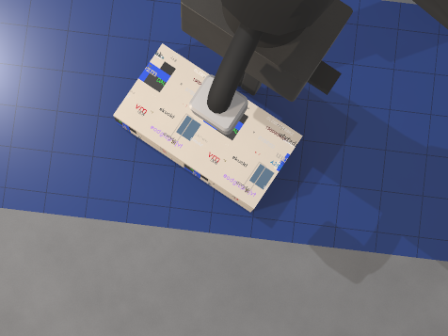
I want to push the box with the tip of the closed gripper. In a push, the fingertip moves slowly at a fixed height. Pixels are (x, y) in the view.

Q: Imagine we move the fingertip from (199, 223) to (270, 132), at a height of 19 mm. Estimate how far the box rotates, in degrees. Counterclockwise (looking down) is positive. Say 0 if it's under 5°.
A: 44
